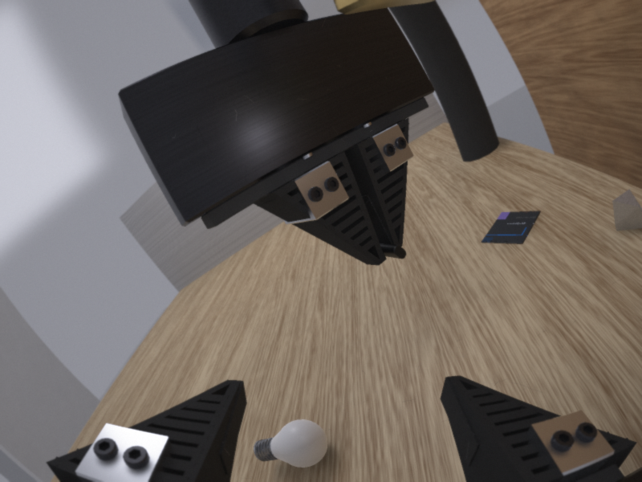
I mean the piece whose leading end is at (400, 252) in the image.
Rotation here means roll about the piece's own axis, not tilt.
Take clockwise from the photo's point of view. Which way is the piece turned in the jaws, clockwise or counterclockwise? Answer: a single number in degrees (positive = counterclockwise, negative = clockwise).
24.7
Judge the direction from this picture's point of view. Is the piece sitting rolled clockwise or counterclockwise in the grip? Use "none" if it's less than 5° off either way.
counterclockwise
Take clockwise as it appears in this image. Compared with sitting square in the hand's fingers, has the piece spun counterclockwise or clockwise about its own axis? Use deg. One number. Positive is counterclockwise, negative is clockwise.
24.7
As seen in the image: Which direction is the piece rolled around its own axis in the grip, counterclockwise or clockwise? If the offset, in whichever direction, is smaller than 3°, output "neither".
counterclockwise
